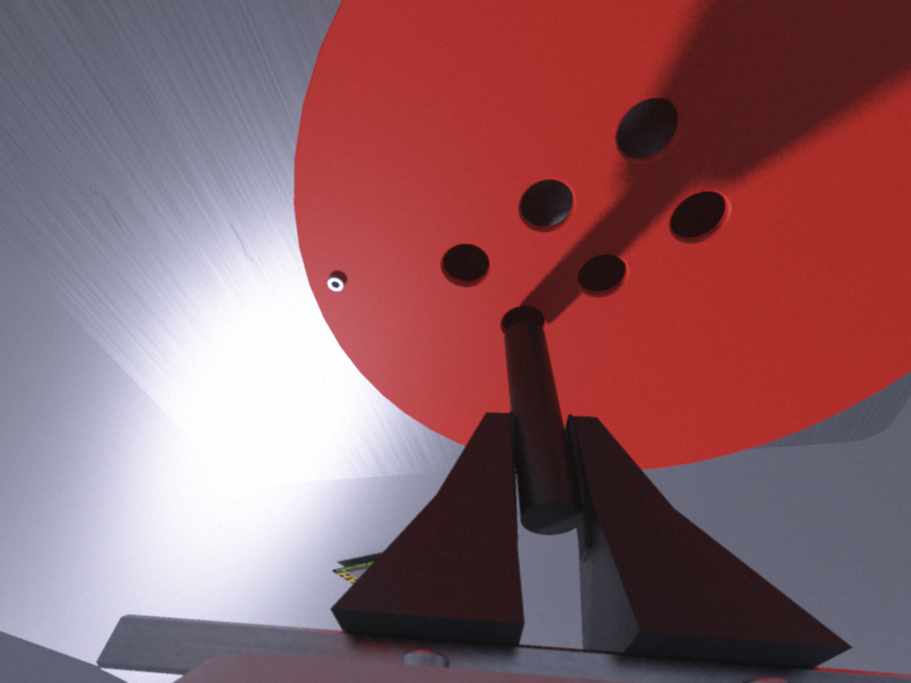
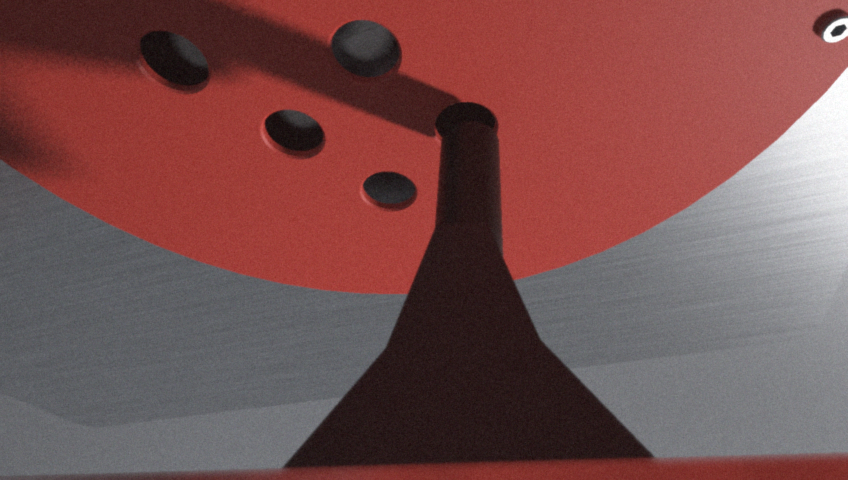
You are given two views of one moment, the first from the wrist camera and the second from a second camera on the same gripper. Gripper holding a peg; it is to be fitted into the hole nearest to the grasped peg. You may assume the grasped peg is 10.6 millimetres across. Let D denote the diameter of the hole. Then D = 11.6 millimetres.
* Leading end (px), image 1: (524, 337)
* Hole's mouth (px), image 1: (523, 324)
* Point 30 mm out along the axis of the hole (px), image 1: (530, 411)
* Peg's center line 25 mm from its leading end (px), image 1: (535, 409)
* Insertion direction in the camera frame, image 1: [0.06, -0.66, 0.75]
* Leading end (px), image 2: (469, 144)
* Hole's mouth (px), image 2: (465, 128)
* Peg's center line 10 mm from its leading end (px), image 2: (469, 182)
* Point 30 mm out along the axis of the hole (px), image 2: (470, 256)
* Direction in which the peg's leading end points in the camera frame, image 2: [0.07, -0.76, 0.64]
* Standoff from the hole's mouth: 5 mm
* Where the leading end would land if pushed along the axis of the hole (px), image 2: (469, 128)
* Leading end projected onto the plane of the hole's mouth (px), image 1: (523, 326)
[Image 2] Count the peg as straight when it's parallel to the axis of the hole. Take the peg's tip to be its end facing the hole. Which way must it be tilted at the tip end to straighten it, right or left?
left
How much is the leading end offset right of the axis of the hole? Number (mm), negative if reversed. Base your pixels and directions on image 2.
1
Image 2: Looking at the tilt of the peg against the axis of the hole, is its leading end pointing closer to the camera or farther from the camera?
Farther
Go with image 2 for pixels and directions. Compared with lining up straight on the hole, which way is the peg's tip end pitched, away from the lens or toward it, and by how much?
Away from the lens, 1.8°
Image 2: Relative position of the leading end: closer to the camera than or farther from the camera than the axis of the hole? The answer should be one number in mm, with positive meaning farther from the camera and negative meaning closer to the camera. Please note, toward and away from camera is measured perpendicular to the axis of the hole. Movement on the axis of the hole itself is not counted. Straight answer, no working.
0
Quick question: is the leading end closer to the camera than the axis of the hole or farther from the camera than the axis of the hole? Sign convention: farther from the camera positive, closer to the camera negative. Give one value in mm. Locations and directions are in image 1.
1
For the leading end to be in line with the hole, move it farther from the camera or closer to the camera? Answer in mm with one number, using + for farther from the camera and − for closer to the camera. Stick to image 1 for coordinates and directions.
-1
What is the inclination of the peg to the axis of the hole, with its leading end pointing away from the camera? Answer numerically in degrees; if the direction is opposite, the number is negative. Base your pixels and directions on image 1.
2.1
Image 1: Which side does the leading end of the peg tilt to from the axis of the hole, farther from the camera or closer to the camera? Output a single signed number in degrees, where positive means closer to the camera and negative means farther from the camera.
-2.1
